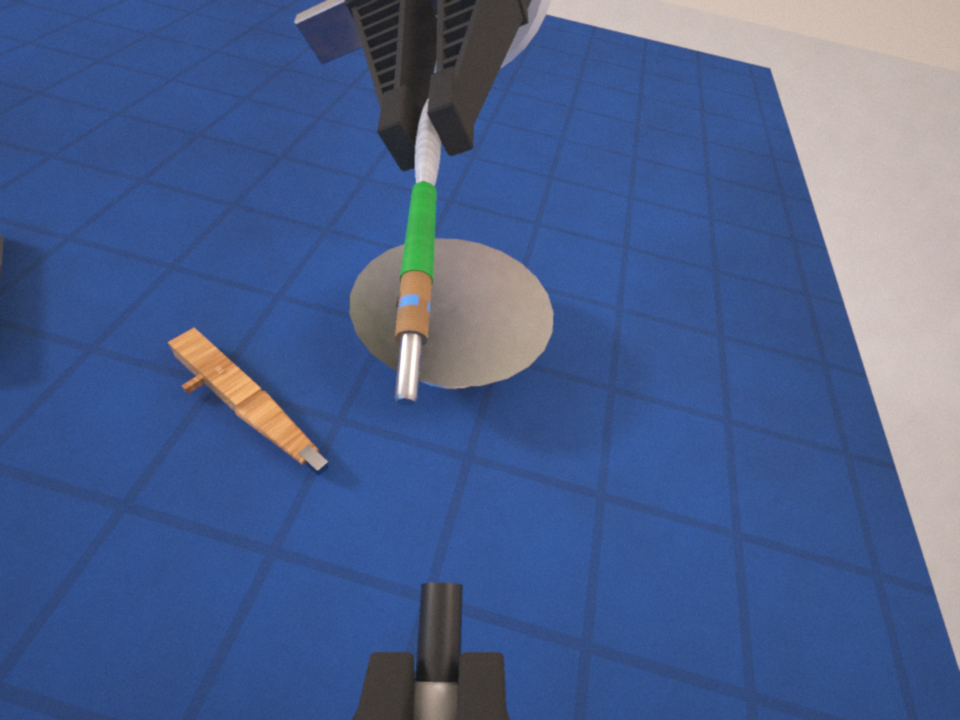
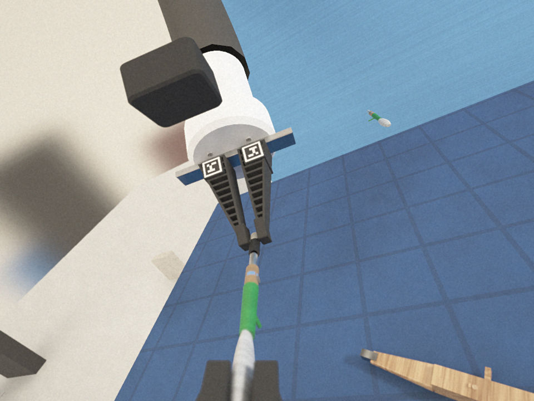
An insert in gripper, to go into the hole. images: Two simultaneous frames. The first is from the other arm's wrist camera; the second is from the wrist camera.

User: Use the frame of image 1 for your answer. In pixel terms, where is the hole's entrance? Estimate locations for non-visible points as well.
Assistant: [442, 584]
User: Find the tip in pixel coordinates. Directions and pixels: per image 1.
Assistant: [405, 401]
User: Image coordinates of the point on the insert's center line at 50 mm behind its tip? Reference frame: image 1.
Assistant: [423, 206]
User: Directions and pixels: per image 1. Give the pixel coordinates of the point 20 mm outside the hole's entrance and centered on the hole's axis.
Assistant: [447, 475]
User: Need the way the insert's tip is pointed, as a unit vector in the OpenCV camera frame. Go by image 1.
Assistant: [-0.01, 0.86, -0.50]
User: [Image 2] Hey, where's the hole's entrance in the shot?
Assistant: [254, 253]
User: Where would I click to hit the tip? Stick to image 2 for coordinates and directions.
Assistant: [253, 255]
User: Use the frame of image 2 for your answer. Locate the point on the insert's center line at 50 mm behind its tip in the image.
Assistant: [247, 325]
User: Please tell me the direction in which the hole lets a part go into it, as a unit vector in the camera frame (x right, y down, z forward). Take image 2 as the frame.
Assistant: [0.00, -0.35, 0.94]
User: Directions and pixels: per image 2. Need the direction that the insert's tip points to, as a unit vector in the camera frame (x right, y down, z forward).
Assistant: [0.00, -0.35, 0.94]
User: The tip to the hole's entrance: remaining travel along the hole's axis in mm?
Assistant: 29.0 mm
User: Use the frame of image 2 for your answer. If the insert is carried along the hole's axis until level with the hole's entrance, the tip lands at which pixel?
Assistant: [255, 231]
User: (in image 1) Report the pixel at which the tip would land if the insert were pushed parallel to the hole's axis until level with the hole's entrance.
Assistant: [389, 573]
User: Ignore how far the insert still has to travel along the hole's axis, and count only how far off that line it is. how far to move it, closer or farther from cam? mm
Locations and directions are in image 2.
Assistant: farther, 16.3 mm
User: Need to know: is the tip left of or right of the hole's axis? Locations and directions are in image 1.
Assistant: left
